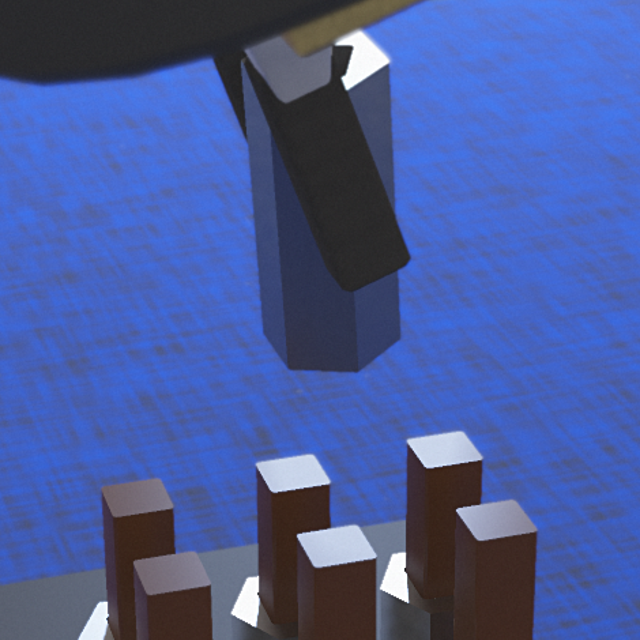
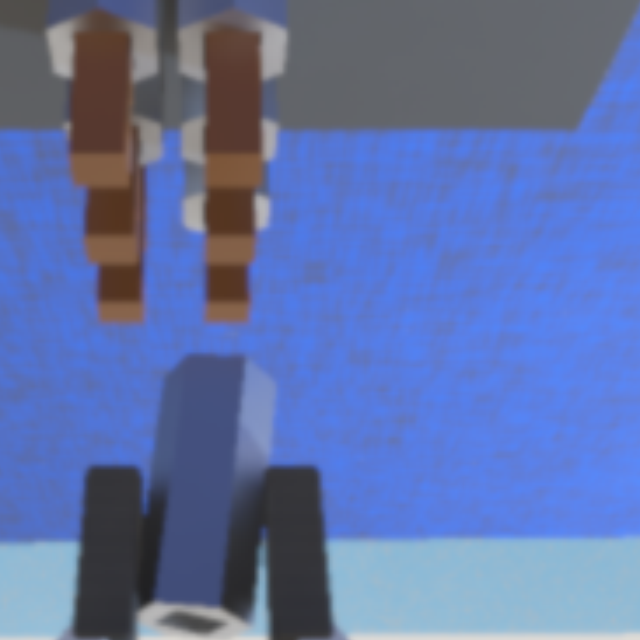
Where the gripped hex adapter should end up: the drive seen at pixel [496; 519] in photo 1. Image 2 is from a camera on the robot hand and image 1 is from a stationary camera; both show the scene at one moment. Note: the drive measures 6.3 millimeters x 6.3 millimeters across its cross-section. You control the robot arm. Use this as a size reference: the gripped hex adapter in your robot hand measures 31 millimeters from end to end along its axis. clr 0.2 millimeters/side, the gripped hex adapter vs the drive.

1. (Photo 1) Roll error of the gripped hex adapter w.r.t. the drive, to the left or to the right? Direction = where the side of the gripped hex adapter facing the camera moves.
left
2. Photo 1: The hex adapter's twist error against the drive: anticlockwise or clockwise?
The twist error is clockwise.
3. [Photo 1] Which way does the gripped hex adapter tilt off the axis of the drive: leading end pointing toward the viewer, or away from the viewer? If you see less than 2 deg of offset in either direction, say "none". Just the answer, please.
away
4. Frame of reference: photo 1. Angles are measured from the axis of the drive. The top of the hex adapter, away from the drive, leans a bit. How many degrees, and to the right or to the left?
2° to the left
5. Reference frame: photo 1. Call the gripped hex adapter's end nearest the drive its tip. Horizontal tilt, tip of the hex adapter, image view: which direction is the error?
Right
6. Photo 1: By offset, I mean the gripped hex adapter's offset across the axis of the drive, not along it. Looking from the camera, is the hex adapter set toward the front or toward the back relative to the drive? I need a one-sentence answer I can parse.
It is set toward the back.
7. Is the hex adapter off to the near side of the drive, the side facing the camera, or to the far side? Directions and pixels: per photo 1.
far
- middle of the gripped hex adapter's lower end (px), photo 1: (331, 338)
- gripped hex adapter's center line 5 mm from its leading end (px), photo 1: (329, 296)
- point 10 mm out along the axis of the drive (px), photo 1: (499, 431)
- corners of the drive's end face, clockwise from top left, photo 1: (454, 508), (514, 499), (539, 531), (477, 541)
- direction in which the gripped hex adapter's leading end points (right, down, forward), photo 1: [0.10, 0.84, 0.53]
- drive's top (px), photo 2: (120, 313)
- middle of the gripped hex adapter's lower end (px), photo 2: (220, 378)
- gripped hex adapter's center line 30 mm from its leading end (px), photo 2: (192, 612)
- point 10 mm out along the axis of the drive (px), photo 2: (118, 379)
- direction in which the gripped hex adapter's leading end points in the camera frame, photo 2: [0.11, -0.91, 0.41]
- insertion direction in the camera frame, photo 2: [0.00, -0.94, 0.33]
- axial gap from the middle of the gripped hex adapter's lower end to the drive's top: 15.6 mm
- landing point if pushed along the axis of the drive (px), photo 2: (219, 266)
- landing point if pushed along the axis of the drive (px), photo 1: (332, 473)
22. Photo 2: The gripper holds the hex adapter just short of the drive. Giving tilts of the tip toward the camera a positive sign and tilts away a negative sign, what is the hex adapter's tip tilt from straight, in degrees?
-5°
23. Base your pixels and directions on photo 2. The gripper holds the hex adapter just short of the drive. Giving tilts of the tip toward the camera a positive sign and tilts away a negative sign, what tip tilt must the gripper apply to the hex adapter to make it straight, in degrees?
+5°
